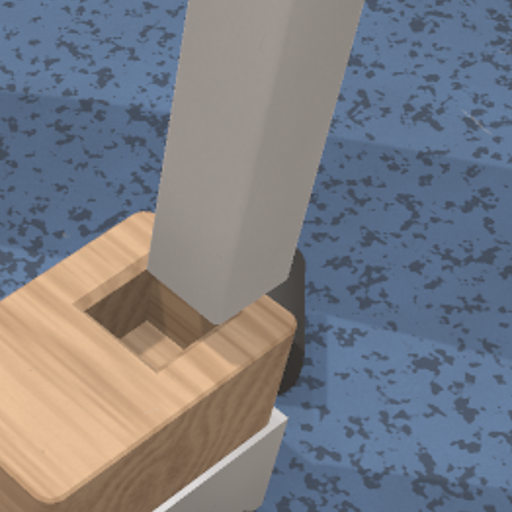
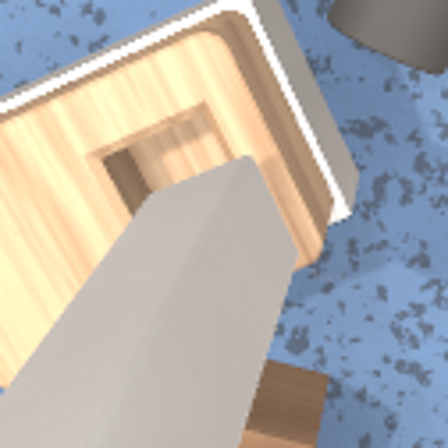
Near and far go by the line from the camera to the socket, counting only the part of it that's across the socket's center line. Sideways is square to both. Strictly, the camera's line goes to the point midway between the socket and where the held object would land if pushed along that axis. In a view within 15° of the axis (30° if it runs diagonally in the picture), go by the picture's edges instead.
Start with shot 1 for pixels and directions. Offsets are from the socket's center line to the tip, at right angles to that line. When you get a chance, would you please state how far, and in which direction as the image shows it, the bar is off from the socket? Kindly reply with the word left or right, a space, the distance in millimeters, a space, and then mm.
right 10.2 mm

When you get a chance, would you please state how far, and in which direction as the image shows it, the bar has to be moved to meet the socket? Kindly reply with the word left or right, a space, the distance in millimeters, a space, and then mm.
left 10.2 mm
